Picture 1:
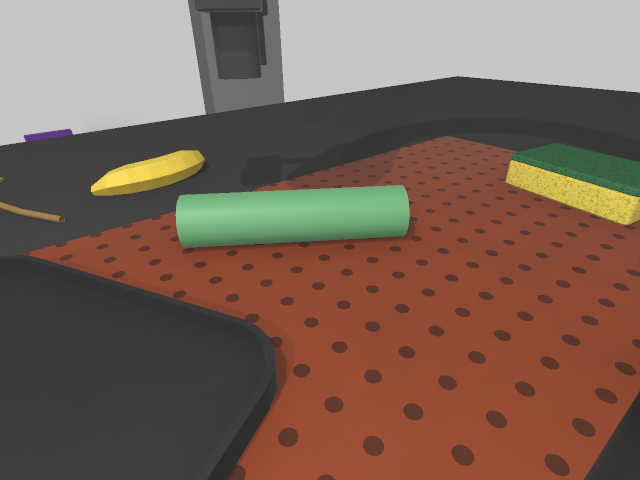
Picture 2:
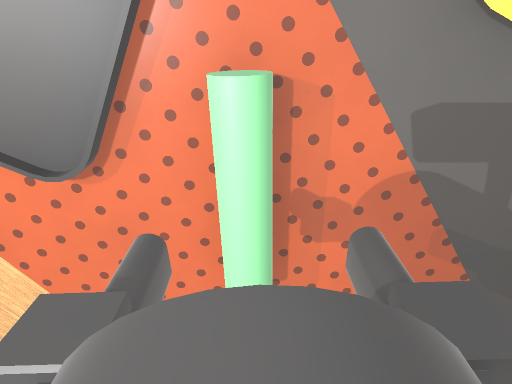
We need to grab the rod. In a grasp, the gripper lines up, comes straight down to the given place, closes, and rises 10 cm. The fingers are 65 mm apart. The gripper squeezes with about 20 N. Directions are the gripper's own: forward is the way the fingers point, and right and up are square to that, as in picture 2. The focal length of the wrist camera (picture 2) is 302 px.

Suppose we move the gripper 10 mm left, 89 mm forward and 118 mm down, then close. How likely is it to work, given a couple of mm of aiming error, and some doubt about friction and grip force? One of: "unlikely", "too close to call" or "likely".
too close to call
